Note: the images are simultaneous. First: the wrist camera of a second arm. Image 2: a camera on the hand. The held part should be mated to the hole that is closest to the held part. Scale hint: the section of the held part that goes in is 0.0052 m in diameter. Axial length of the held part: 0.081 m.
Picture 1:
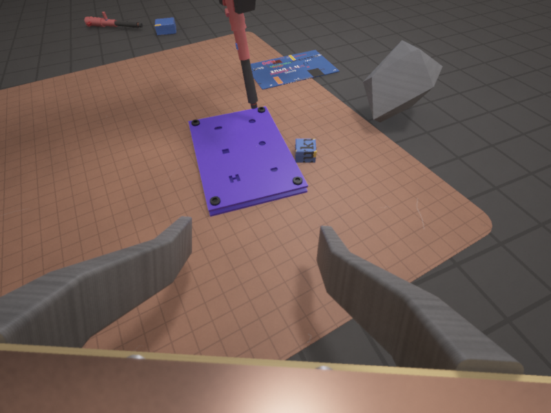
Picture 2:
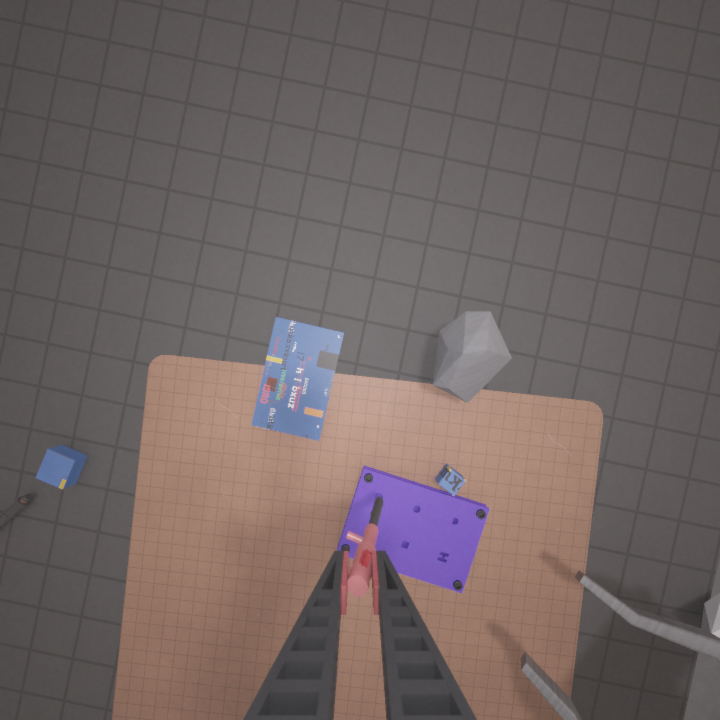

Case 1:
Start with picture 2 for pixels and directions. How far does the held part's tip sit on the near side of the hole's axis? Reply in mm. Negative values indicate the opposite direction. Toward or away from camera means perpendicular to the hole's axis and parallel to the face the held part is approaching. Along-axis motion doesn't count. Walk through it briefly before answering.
Picture 2: tip at (379, 499), hole at (378, 496)
Picture 1: tip at (254, 107), hole at (252, 121)
Let g be the gap along the axis, d the offset away from picture 2's camera, and s the offset to the right in picture 2
s ≈ 0.3 mm
In picture 2 it looks 2.0 mm out along the axis: 0.43 g + 0.9 d = 2.0
In picture 1 it looks 10.3 mm out along the axis: 0.82 g - 0.35 d - 0.45 s = 10.3
Solving: g = 11.4 mm, d = -3.2 mm
So: 3.2

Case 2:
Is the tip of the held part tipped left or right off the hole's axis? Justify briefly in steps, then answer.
Tip at (379, 499)
50 mm back along its center line: (368, 543)
If it were straight, that would be at (385, 542)
The difference has a component of 17.3 px left
At about 1.82 px/mm, that's 17.3 / 1.82 = 9.5 mm
Its back end leans asin(9.5 / 50) = 11° that way, so its tip points right
So: Right
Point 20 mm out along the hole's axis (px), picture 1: (250, 99)
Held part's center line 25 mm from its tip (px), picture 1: (248, 75)
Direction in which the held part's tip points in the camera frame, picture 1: [0.15, 0.73, 0.67]
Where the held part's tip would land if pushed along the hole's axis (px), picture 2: (378, 492)
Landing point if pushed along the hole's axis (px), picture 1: (255, 119)

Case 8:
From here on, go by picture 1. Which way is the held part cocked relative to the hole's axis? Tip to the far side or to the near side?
Near side

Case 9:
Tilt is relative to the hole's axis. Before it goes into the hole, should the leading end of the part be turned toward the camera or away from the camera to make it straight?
away
